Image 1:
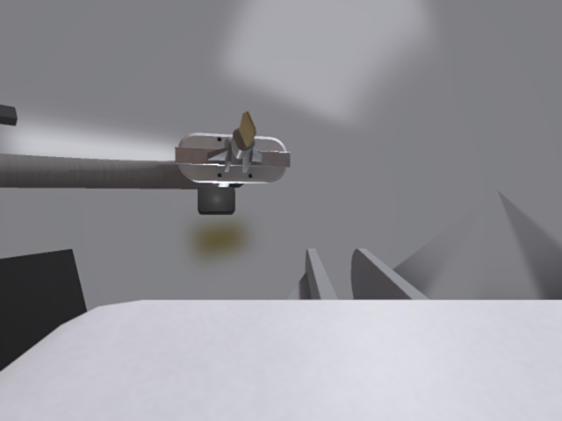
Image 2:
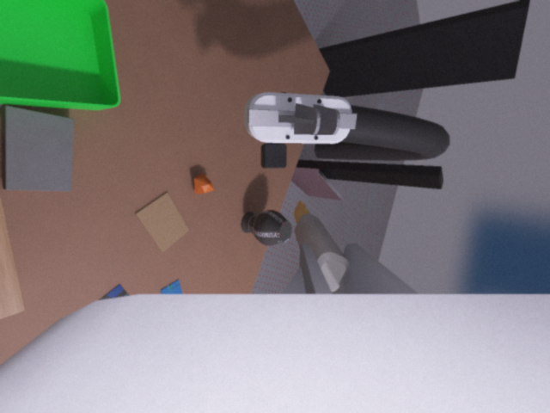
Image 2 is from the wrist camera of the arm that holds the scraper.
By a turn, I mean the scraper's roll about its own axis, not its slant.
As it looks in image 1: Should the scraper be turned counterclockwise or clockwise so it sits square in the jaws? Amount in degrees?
clockwise, 25 degrees
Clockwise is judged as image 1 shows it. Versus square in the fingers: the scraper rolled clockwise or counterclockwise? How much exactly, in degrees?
counterclockwise, 25 degrees
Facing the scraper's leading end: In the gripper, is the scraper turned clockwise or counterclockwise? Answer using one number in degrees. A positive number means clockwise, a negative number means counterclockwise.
-25
